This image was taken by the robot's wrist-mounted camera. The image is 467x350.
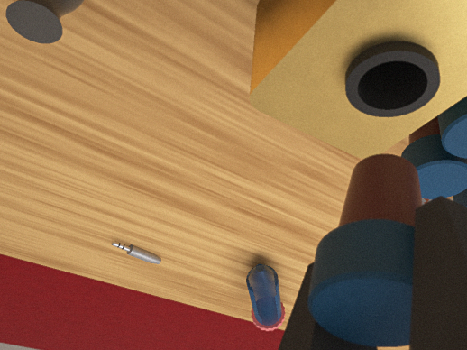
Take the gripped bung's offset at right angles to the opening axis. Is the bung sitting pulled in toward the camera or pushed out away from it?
Pulled in toward the camera, 8.5 mm.

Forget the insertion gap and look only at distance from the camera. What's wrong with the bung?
Too close to the camera.

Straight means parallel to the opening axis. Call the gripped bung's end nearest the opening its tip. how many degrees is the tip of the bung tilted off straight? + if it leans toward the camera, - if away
-13°

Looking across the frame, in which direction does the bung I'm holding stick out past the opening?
To the left.

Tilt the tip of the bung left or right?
Left

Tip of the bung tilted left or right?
Right

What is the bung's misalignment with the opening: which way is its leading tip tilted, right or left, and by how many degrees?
Right, 5 degrees
